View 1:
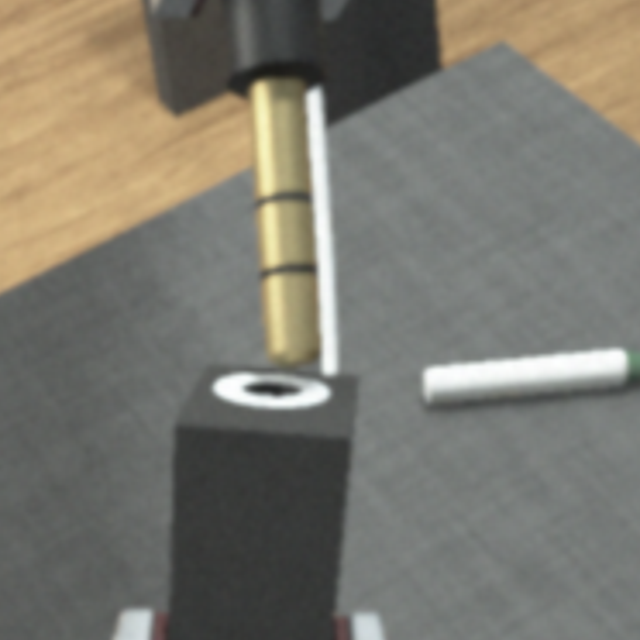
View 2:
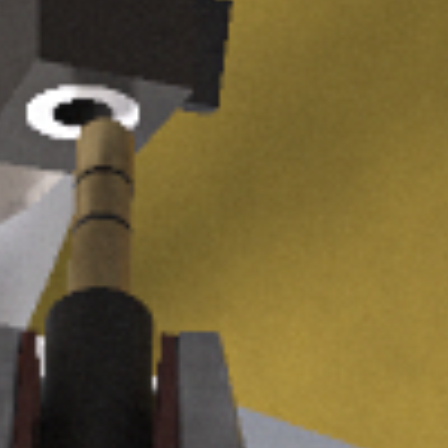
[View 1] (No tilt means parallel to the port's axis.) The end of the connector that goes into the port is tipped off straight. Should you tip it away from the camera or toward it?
away
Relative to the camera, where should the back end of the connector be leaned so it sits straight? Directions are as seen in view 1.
Toward the camera
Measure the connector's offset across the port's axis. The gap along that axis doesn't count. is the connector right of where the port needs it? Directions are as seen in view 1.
yes
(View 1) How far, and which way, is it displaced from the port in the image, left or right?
2.4 mm right
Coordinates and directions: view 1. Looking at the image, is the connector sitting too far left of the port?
No
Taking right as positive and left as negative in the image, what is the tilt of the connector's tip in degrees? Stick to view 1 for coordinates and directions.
8°
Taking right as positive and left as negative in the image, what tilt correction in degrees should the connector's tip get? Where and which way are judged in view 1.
-8°
